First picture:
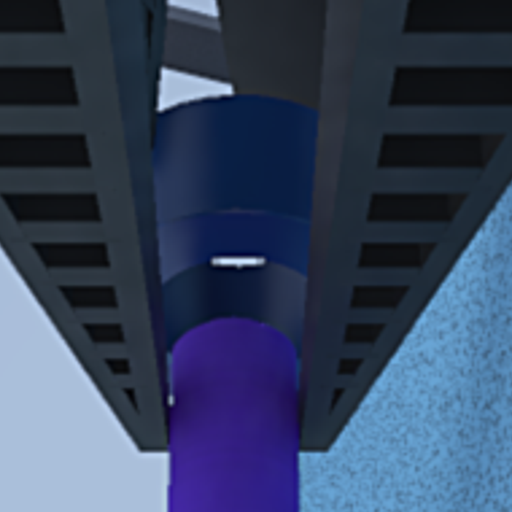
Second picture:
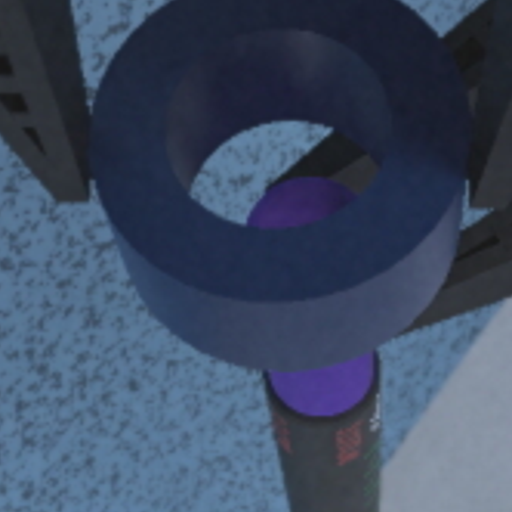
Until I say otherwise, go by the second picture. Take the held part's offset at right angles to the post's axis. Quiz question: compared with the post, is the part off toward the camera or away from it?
Toward it
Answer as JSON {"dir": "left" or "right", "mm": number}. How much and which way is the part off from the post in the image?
{"dir": "left", "mm": 2}
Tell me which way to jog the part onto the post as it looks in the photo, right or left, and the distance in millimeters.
Right, 2 millimeters
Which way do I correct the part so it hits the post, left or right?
right
